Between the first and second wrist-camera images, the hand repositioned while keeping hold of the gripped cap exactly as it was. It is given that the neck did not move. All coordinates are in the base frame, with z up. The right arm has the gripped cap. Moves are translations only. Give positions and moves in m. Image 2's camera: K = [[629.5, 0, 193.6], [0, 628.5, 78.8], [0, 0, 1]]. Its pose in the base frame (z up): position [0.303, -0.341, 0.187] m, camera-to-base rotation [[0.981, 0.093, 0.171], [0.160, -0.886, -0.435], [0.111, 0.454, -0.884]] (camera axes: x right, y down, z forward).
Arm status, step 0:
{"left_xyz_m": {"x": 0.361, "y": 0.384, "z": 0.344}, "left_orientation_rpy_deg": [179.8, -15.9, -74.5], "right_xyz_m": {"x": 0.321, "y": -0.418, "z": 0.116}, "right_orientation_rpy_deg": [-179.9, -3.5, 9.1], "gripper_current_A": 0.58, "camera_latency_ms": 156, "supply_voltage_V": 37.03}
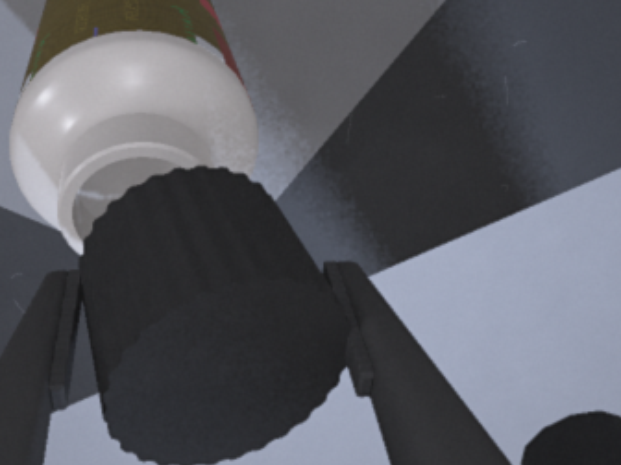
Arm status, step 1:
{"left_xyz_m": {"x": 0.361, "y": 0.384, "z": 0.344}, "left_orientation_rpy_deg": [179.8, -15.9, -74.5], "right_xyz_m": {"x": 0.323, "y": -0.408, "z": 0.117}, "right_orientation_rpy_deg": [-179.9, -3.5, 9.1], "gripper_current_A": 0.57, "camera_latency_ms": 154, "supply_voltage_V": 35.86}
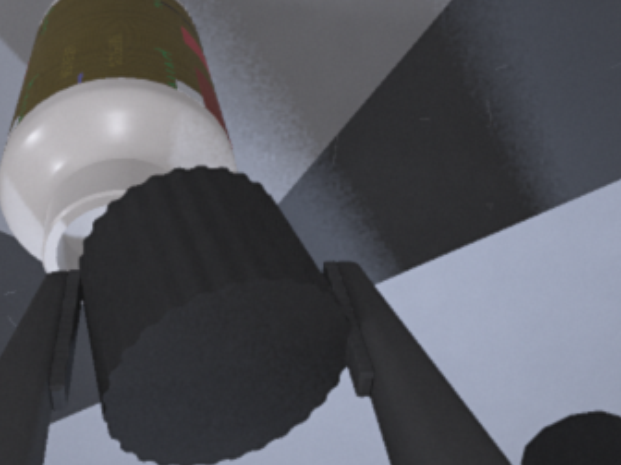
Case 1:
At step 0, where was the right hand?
{"x": 0.321, "y": -0.418, "z": 0.116}

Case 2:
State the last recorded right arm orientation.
[-179.9, -3.5, 9.1]
